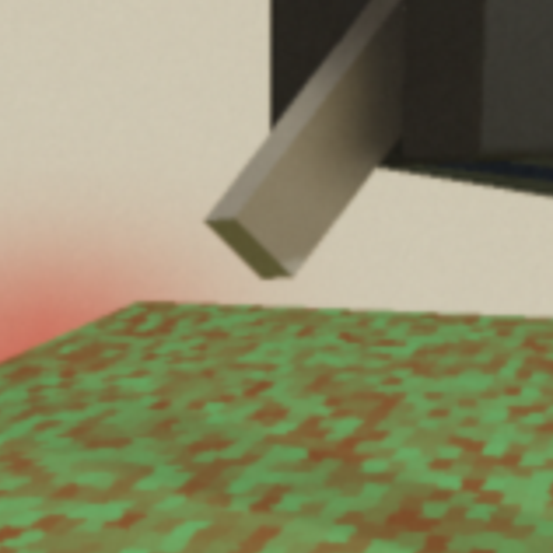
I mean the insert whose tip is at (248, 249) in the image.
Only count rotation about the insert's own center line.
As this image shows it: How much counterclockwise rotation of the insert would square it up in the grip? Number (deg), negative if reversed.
-11
